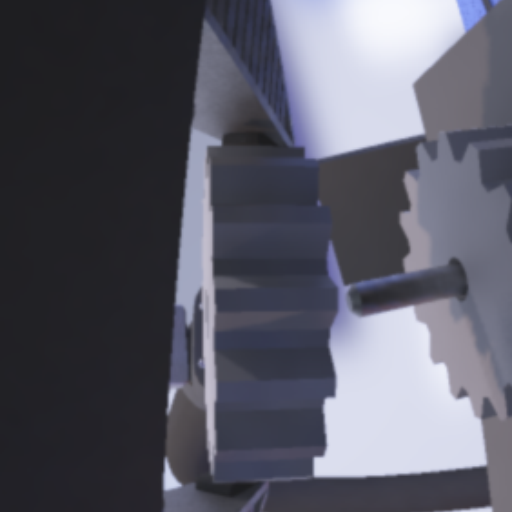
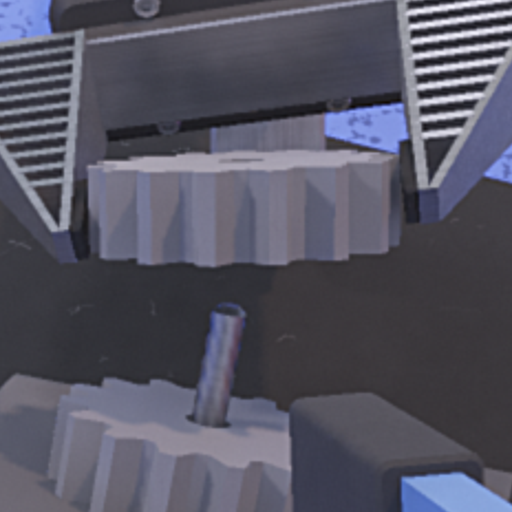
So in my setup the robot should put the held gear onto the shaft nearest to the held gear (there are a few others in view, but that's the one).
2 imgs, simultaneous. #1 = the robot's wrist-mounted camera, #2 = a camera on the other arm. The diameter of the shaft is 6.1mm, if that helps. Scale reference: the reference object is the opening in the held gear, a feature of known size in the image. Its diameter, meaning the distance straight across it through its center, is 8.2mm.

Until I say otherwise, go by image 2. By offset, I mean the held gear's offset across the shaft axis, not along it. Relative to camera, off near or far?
Far

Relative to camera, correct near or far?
Near

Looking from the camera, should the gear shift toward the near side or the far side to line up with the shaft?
Near side

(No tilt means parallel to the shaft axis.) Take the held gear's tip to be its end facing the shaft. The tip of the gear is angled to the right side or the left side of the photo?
It is angled to the right side.

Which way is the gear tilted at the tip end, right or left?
Right
